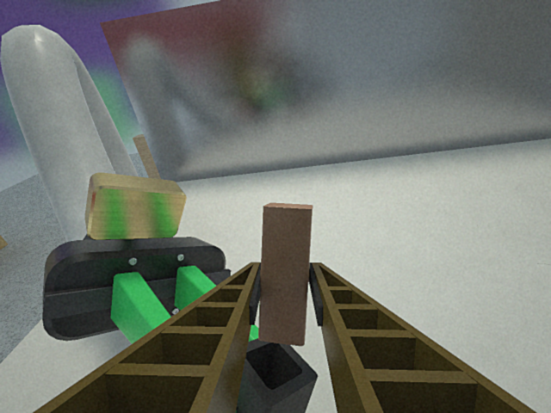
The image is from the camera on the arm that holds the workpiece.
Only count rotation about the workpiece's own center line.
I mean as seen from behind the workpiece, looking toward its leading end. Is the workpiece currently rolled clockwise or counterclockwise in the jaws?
Clockwise

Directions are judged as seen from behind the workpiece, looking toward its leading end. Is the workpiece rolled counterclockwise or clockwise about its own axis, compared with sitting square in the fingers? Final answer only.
Clockwise
